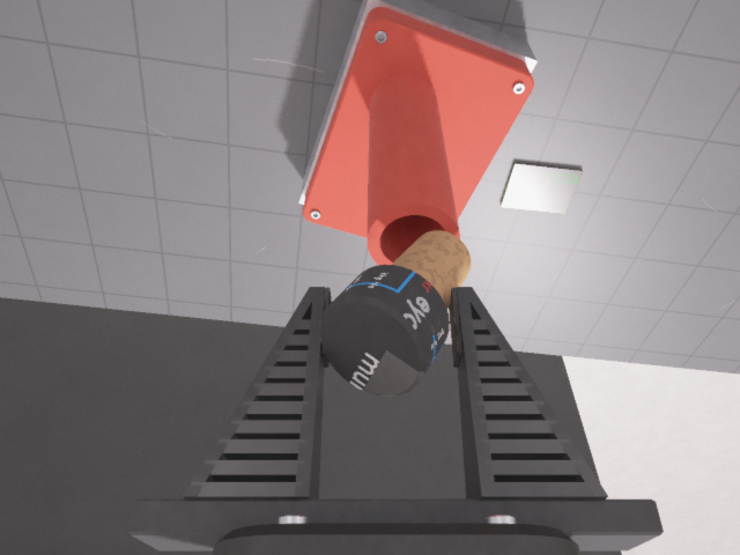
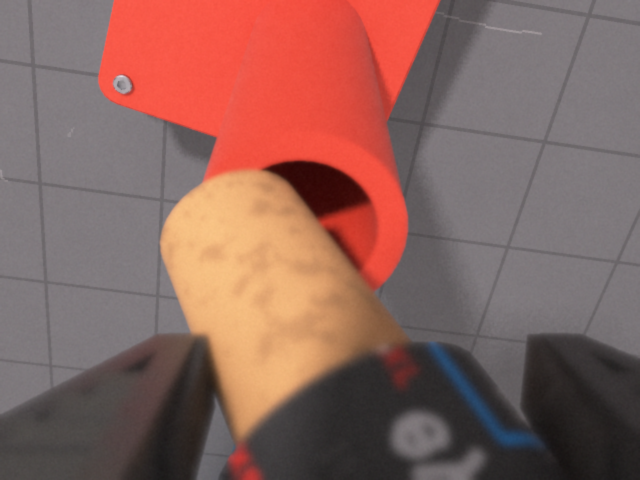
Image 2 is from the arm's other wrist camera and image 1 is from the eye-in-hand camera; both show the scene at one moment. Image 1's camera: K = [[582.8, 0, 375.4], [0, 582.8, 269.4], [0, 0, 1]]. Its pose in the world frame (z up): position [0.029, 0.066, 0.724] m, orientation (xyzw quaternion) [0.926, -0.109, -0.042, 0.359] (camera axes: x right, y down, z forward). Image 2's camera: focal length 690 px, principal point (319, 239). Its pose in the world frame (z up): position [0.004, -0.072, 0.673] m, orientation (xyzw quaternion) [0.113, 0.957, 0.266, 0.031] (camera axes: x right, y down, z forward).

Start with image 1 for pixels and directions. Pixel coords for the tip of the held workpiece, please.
(441, 258)
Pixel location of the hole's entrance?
(413, 242)
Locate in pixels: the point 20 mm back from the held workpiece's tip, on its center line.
(412, 294)
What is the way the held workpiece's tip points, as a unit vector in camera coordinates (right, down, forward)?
[0.43, -0.44, 0.79]
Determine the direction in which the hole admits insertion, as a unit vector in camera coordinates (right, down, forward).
[0.00, -0.67, 0.74]
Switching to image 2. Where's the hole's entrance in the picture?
(301, 230)
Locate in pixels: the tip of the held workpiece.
(232, 231)
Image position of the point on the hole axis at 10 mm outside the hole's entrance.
(298, 279)
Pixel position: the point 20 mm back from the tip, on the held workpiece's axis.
(309, 366)
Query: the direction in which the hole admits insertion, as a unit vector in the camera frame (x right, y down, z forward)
[0.00, -0.52, 0.86]
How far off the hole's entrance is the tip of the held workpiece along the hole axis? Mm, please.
4.0 mm
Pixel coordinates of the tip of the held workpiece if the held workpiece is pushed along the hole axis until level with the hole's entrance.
(236, 213)
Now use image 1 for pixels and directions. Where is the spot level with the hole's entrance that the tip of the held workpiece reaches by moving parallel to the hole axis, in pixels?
(440, 248)
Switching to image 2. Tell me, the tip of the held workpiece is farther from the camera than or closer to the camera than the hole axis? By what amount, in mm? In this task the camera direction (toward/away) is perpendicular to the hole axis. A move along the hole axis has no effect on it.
1.2 mm closer
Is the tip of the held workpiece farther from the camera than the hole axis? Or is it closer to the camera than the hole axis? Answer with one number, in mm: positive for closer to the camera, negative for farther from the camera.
1.2
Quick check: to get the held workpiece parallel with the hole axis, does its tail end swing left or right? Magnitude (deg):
27° left
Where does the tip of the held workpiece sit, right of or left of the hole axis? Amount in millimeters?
7.6 mm left
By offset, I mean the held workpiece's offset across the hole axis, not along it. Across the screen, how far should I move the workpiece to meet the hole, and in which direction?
7.6 mm to the right
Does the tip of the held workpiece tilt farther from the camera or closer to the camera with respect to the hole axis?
closer
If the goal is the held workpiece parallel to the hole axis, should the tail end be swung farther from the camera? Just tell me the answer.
no
